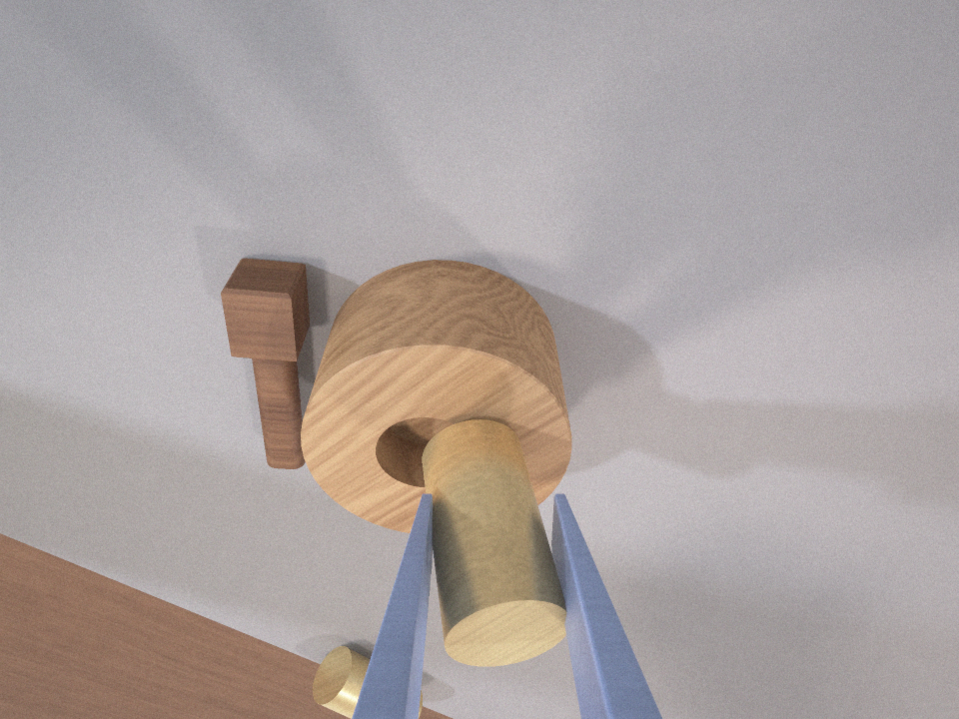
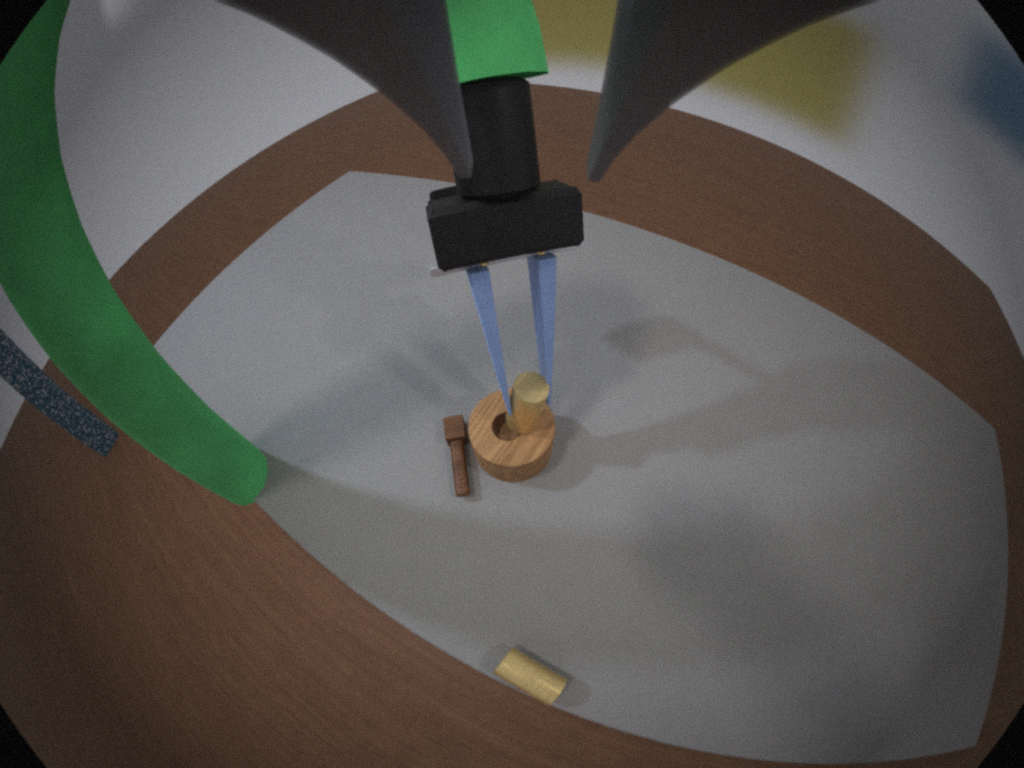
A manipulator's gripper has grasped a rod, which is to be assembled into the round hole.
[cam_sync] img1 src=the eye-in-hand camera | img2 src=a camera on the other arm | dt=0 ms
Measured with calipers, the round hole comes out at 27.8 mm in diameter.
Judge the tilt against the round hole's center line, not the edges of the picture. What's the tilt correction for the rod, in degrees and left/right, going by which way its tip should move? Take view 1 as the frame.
9.0° right
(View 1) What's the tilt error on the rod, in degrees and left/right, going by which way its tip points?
9.0° left
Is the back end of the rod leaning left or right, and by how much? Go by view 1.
Right, 9.0°
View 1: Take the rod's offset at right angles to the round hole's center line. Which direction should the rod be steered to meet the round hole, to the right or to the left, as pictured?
It should be steered to the left.
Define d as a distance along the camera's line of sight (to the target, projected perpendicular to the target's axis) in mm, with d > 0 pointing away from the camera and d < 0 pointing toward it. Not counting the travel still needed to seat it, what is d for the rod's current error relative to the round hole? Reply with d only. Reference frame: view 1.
-2.6
